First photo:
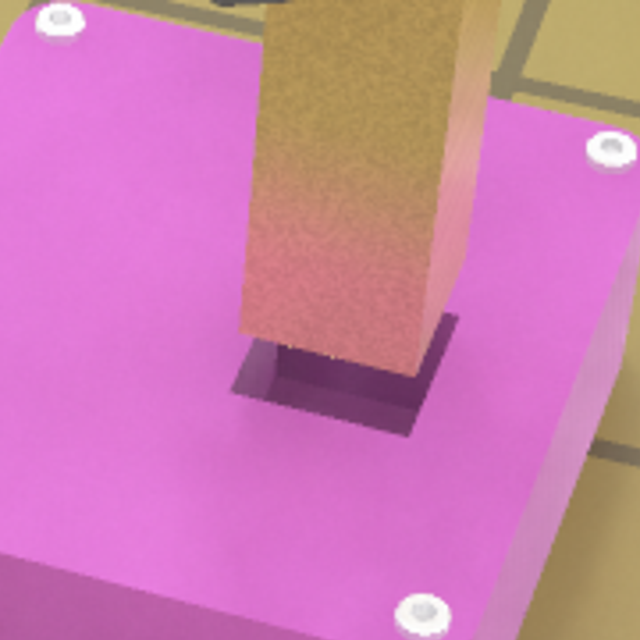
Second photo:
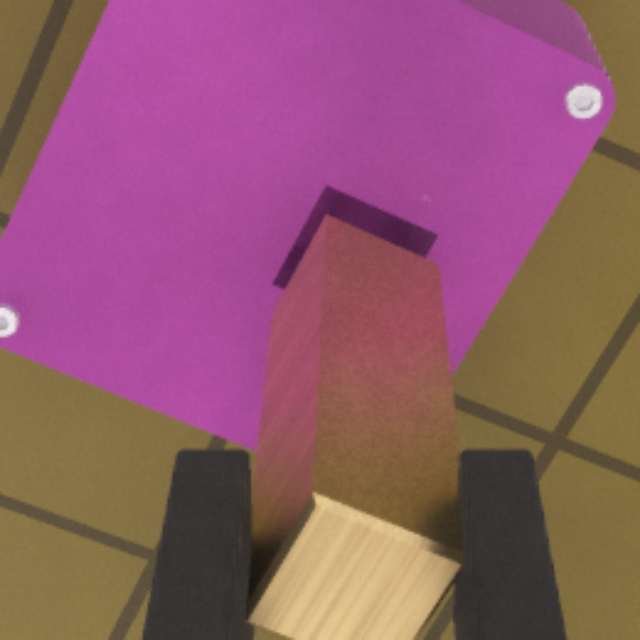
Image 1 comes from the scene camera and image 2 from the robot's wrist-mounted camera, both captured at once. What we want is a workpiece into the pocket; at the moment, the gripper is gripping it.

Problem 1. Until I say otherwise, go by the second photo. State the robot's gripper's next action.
It's lined up and straight, so push it straight in.
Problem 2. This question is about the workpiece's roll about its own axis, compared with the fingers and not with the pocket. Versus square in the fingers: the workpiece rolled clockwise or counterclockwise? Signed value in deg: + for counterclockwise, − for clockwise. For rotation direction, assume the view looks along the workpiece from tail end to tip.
-26.4
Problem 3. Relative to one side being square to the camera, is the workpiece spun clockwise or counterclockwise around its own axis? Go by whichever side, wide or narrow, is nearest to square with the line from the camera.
clockwise
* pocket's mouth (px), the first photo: (345, 353)
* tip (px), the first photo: (352, 301)
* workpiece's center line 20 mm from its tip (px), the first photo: (368, 157)
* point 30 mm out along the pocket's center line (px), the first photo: (369, 138)
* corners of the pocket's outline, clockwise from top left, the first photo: (284, 272), (460, 315), (408, 437), (229, 392)
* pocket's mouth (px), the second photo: (354, 259)
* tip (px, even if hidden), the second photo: (354, 285)
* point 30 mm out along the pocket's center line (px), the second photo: (354, 367)
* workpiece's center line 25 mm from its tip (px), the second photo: (354, 380)
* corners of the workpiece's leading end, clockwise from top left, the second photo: (328, 218), (431, 263), (380, 350), (279, 307)
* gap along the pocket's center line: 7.7 mm
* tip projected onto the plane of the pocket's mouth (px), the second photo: (355, 260)
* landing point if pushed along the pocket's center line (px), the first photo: (346, 354)
